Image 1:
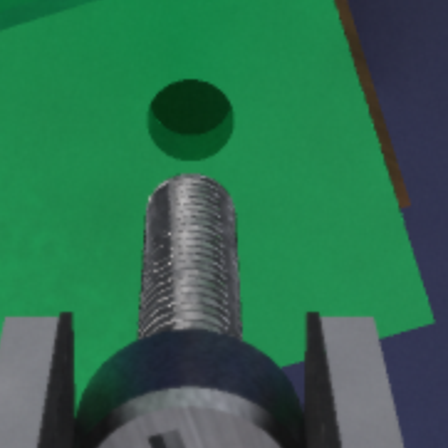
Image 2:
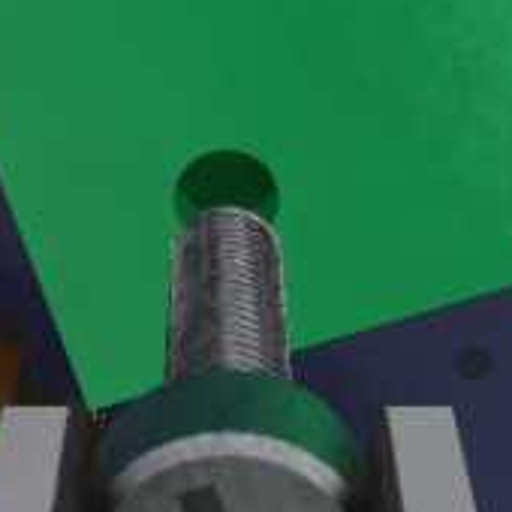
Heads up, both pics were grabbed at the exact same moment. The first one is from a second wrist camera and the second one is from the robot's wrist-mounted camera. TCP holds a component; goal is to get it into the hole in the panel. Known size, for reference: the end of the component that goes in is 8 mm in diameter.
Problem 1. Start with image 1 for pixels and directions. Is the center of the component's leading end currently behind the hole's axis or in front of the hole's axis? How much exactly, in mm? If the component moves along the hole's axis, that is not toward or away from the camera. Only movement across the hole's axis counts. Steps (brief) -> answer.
Image 1: tip at [190, 212], hole at [190, 120]
Image 2: tip at [226, 255], hole at [226, 199]
Let g be the gap along the axis, d the offset away from image 1's camera, and s the offset to the right in image 1
s ≈ 0.0 mm
In image 1 it looks 7.9 mm out along the axis: 0.36 g + 0.93 d = 7.9
In image 2 it looks 4.0 mm out along the axis: 0.38 g - 0.93 d = 4.0
Solving: g = 16.1 mm, d = 2.3 mm
So: 2.3 mm behind
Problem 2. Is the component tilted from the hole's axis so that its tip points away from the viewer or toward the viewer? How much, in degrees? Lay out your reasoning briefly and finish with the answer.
Tip at [190, 212]
30 mm back along its center line: [189, 402]
If it were straight, that would be at [190, 396]
The difference has a component of 6.5 px away from the viewer
At about 12.96 px/mm, that's 6.5 / 12.96 = 0.5 mm
Its rear end leans asin(0.5 / 30) = 1° that way, so its tip points toward the viewer
So: 1 deg toward
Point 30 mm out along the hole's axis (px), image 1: [190, 260]
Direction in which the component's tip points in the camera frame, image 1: [0.00, -0.30, 0.95]
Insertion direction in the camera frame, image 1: [0.00, -0.29, 0.96]
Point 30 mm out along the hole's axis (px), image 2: [226, 375]
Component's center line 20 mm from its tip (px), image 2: [227, 384]
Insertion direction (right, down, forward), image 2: [0.00, -0.29, 0.96]
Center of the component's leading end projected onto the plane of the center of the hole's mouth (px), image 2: [226, 172]
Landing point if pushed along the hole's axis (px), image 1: [190, 142]
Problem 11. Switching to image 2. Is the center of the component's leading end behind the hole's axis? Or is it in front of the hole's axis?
In front
